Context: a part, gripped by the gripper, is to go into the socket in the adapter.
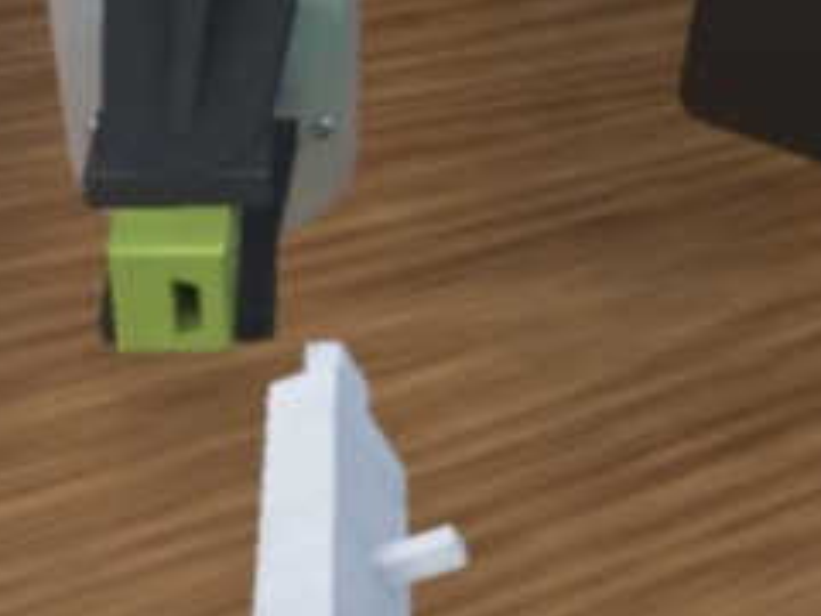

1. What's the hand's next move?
Twist the part 26° clockwise, as seen from its rear end. Move the part 20 mm to the left and 14 mm further from the camera. Then guide it straight in.
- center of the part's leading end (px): (339, 366)
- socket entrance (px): (187, 307)
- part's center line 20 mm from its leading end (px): (338, 492)
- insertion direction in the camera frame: [-0.05, -0.57, 0.82]
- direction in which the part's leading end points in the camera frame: [-0.01, -0.59, 0.81]
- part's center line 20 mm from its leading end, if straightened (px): (345, 488)
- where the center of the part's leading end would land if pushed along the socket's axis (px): (333, 232)
